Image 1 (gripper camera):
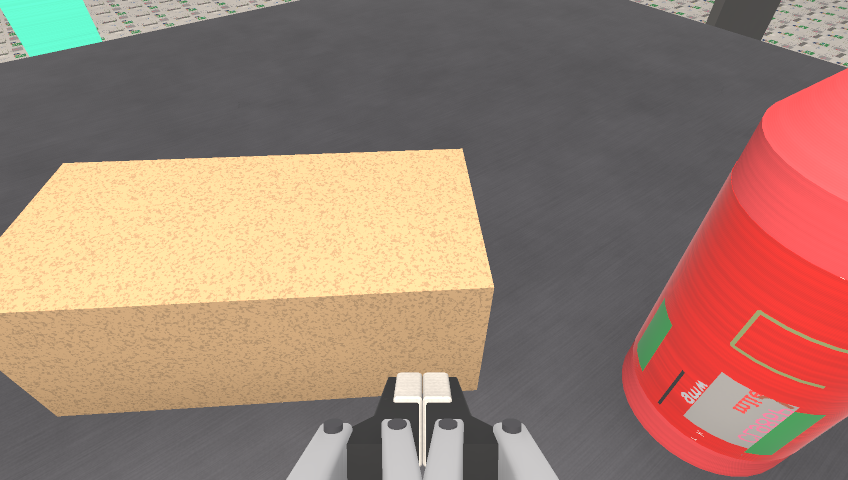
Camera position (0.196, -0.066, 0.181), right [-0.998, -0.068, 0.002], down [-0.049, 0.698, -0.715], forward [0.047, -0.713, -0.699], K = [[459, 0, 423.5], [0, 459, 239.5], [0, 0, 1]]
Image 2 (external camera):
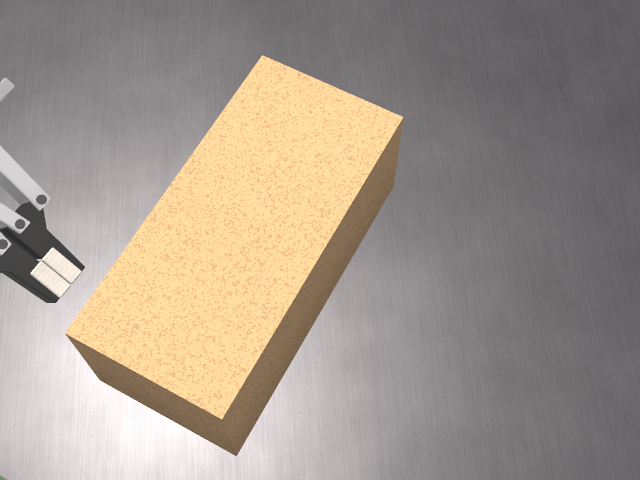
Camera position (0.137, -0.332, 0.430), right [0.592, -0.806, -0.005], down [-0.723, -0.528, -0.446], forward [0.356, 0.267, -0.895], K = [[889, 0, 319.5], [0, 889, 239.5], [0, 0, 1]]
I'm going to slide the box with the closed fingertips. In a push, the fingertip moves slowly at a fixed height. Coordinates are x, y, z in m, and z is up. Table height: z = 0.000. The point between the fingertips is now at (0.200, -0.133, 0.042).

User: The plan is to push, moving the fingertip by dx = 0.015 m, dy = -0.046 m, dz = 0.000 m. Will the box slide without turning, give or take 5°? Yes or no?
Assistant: No

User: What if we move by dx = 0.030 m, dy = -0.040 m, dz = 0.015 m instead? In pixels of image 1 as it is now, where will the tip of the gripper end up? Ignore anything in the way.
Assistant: (346, 271)

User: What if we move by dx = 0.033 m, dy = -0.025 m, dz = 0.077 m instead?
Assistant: (293, 144)

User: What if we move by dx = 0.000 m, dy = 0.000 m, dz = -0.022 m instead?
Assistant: (422, 433)

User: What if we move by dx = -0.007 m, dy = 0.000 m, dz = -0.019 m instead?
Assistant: (444, 431)

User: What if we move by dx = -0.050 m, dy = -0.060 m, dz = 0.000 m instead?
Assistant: (556, 271)

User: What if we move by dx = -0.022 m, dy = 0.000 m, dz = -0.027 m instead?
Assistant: (484, 443)

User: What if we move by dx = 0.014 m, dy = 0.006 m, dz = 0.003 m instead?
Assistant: (373, 416)

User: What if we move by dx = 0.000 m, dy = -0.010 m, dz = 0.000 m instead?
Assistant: (424, 374)
